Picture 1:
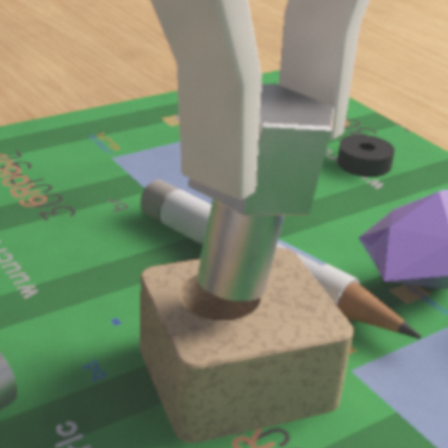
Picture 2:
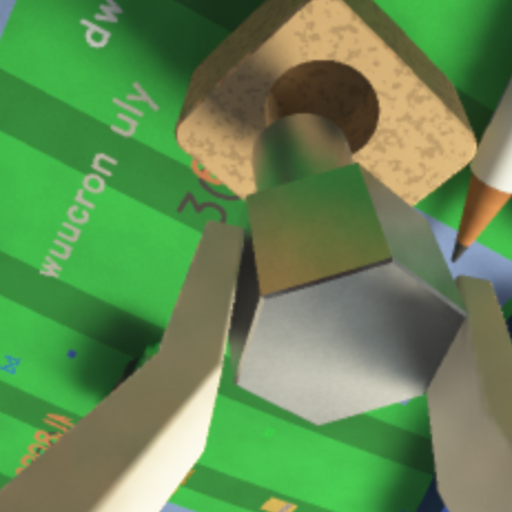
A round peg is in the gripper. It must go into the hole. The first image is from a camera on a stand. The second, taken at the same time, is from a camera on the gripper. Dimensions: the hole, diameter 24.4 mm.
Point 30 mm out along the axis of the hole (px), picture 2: (325,188)
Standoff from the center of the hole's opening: 9 mm
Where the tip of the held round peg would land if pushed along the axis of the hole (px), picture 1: (229,308)
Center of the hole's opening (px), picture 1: (220,295)

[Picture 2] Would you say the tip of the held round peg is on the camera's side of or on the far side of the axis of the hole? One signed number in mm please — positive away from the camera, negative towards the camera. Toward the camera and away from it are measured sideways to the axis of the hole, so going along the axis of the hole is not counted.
5

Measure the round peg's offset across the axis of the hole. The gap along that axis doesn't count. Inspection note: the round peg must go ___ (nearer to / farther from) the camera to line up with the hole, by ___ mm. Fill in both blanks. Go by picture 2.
Nearer to, 5 mm
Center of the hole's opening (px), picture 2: (322,113)

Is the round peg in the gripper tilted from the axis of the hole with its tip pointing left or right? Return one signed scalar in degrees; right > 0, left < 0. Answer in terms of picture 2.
-9

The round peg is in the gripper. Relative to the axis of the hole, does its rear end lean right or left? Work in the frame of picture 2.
Right

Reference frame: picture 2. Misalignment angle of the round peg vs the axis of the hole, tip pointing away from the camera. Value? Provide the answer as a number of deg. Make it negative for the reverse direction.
-4
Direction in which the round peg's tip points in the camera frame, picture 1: [-0.19, 0.87, 0.46]
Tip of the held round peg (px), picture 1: (231,282)
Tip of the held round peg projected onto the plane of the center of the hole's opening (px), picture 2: (300,134)
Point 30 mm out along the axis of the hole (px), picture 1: (226,208)

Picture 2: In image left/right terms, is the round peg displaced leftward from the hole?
Yes

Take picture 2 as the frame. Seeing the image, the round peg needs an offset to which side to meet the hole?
The right
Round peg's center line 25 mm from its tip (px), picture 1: (249,202)
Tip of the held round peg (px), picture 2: (300,156)

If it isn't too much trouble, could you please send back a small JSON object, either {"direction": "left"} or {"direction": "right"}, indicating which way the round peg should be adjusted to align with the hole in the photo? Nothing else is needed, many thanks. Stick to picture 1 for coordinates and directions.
{"direction": "left"}

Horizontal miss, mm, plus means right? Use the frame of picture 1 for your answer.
3 mm
